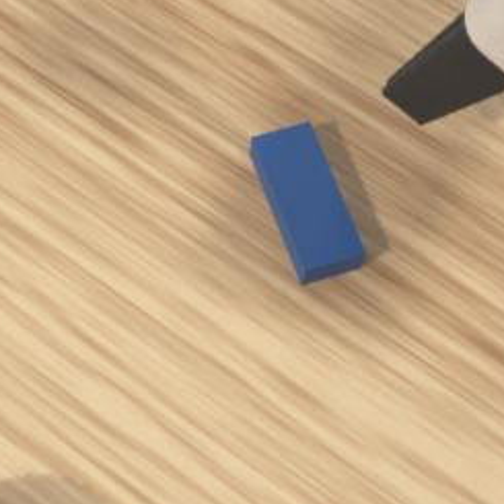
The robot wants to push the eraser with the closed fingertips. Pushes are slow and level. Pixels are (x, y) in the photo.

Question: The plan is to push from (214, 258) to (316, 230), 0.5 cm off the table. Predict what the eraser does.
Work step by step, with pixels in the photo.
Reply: In the photo, it goes mostly right.
The center of mass is at (305, 202).
The push's line passes below the center of mass.
Pushing right, below the center of mass, turns it counterclockwise.
Answer: It slides, and turns counterclockwise by about 35° (seen from above).
